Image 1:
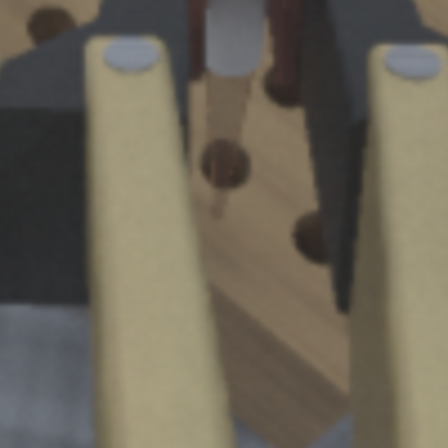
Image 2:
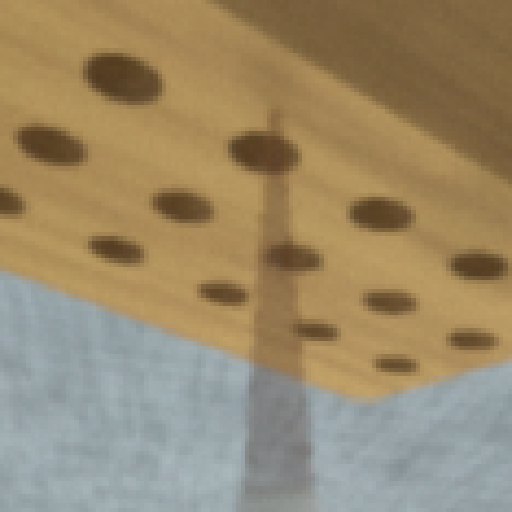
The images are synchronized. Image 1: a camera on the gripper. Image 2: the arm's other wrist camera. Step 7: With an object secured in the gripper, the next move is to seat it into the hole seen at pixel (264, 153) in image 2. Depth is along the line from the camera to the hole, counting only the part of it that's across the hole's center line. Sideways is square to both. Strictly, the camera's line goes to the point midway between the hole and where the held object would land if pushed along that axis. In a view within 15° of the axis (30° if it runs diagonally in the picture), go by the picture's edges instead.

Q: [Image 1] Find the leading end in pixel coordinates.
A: (218, 216)
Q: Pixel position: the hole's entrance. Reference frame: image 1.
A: (225, 164)
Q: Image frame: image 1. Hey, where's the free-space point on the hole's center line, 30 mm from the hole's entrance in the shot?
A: (266, 78)
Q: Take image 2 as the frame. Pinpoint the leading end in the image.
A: (275, 112)
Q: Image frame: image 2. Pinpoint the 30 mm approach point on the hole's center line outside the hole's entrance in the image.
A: (225, 419)
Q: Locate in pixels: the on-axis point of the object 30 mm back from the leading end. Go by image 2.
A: (277, 414)
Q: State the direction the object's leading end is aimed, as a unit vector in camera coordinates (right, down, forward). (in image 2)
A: [-0.02, -0.99, 0.14]
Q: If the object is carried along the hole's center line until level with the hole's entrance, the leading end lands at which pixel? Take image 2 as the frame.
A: (275, 109)
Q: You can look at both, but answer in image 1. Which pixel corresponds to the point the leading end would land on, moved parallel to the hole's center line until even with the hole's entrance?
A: (217, 217)
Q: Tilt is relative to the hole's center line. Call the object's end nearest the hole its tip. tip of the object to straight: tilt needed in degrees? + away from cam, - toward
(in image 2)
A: +12°
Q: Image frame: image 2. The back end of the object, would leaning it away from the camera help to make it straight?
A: No
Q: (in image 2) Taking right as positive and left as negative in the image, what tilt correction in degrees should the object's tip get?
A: 8°
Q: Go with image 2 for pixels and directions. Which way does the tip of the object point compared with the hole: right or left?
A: Left
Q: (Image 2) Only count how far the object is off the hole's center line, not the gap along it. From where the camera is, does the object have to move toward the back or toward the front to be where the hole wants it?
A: back
